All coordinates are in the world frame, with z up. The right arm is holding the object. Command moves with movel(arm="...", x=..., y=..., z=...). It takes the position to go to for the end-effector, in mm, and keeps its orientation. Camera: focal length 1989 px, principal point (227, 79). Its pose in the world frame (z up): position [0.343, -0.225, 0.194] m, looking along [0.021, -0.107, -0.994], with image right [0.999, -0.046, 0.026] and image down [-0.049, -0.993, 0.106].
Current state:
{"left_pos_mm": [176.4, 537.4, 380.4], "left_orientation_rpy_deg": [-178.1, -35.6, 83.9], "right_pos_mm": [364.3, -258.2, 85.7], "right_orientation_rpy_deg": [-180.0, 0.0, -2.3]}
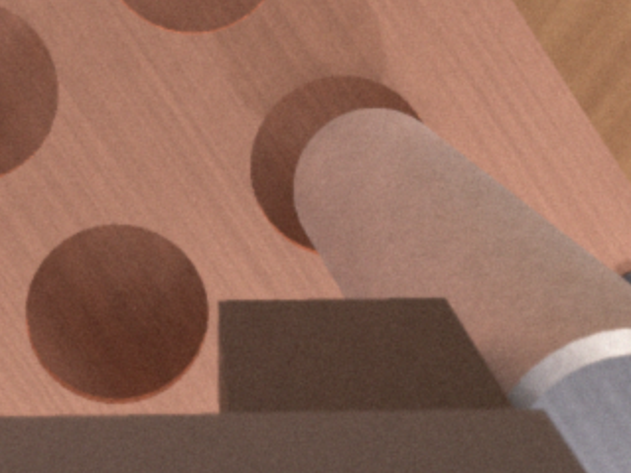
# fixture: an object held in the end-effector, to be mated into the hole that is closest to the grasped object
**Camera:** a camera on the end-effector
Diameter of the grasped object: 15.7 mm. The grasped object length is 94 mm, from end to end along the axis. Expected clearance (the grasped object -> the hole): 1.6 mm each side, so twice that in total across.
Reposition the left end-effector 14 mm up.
movel(arm="left", x=176.4, y=537.4, z=394.4)
